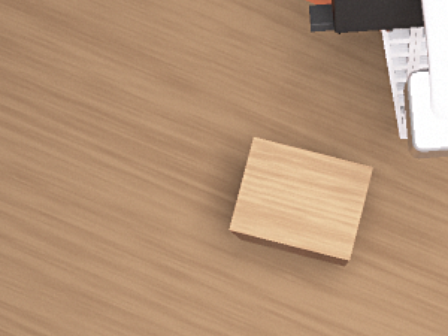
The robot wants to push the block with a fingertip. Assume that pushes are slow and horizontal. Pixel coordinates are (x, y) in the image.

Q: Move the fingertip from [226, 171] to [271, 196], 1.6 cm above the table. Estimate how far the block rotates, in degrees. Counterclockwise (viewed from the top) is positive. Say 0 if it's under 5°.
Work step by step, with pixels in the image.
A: In the image, it goes mostly right.
The center of mass is at [302, 206]. Projected to the push's height, it's at [303, 210].
The push's line passes through the center of mass.
Pushing right, through the center of mass, slides it with almost no turn.
Answer: 0
